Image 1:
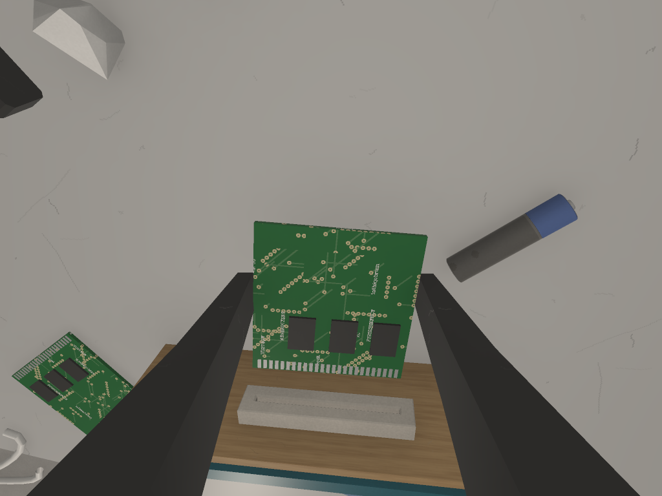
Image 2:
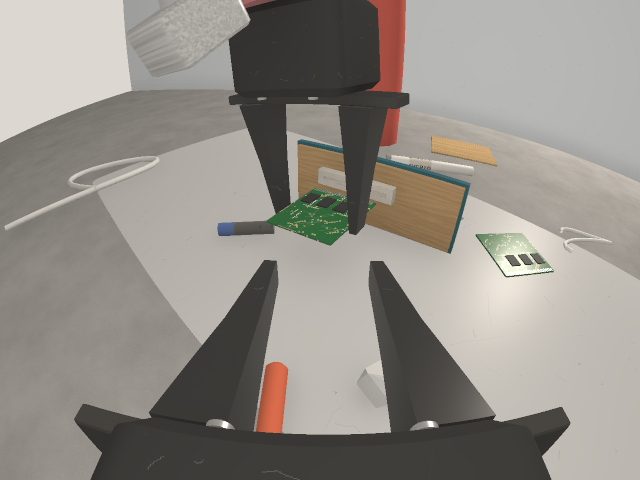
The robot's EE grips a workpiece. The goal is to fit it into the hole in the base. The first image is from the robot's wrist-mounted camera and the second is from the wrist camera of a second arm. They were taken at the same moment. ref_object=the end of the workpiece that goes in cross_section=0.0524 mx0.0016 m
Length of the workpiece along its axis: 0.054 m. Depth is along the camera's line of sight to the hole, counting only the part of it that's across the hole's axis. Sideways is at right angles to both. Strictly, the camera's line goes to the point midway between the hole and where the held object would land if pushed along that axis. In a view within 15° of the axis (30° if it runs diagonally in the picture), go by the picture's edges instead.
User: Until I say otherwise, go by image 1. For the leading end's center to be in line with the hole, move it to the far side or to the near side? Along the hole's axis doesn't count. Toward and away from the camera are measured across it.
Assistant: Near side
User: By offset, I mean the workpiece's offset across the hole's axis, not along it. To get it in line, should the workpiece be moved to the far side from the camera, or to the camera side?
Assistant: To the camera side, 1.8 mm.
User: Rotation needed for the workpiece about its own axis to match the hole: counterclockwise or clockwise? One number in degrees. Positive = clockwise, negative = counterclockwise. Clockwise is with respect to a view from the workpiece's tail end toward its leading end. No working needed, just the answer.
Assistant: +6
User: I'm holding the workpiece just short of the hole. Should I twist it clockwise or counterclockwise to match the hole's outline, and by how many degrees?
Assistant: Clockwise, 6 degrees.
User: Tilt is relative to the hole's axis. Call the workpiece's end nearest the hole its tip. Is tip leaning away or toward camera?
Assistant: toward
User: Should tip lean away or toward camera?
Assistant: away
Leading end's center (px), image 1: [327, 372]
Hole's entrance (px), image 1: [326, 403]
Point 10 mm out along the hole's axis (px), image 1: [326, 383]
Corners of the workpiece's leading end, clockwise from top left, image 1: [255, 365], [398, 375], [398, 378], [254, 368]
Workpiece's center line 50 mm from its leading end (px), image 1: [340, 241]
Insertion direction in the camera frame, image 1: [0.00, 0.90, 0.44]
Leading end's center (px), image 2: [344, 195]
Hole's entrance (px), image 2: [353, 186]
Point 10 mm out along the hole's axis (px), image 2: [346, 191]
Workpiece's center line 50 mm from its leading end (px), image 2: [300, 229]
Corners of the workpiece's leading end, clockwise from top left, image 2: [316, 187], [375, 202], [375, 204], [316, 189]
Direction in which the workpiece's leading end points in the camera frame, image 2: [0.60, -0.51, 0.62]
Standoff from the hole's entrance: 13.6 mm
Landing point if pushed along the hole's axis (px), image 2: [352, 188]
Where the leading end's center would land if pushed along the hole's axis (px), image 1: [327, 400]
